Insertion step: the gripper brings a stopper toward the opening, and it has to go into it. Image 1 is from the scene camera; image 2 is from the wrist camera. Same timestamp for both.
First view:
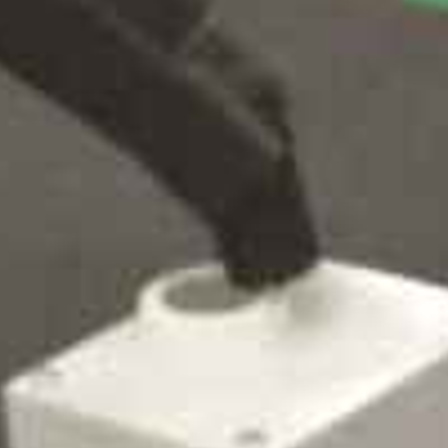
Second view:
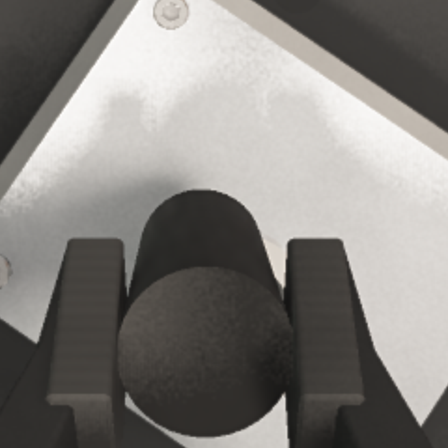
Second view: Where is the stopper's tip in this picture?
(201, 248)

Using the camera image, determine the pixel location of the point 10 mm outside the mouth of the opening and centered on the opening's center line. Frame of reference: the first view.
(208, 246)

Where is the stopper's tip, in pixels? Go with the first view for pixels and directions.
(274, 269)

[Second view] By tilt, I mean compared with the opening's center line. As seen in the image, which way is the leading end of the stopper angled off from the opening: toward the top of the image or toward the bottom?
top

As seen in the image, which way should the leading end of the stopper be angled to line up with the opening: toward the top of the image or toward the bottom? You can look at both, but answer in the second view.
bottom

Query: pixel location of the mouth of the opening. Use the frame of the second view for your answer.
(228, 322)

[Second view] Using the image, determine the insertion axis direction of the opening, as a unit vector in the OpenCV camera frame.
[-0.01, 0.07, 1.00]

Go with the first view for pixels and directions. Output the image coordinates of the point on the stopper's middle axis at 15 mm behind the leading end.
(253, 197)

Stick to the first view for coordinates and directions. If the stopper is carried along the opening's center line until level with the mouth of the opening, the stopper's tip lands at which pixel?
(276, 284)

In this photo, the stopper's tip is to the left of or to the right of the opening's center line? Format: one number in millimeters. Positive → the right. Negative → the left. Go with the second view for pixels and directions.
-4

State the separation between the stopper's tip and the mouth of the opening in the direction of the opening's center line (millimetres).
3 mm

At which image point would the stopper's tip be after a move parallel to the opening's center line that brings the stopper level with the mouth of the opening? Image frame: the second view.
(201, 245)

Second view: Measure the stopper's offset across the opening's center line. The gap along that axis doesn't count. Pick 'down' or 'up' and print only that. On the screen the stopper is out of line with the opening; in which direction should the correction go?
down

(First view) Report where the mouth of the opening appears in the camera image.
(212, 294)

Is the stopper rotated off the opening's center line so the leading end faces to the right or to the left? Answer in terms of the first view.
right

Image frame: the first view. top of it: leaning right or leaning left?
left
